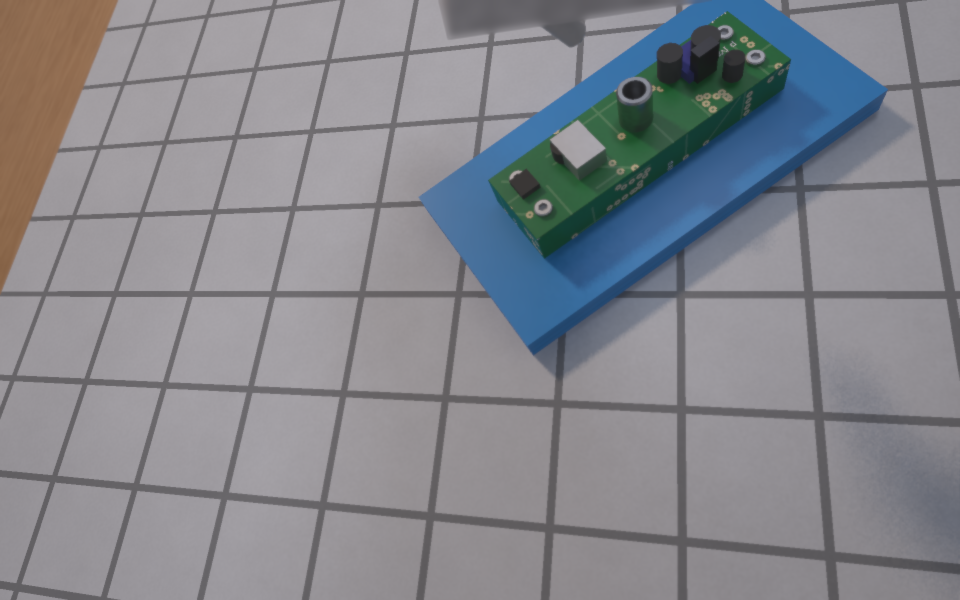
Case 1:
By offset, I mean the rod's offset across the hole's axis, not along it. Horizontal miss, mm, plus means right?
-9.4 mm
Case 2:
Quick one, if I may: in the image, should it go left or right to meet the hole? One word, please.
right
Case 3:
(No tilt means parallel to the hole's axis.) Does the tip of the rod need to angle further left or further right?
Further left
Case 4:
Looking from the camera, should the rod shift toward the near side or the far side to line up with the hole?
Far side
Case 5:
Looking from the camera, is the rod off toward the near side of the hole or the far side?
Near side
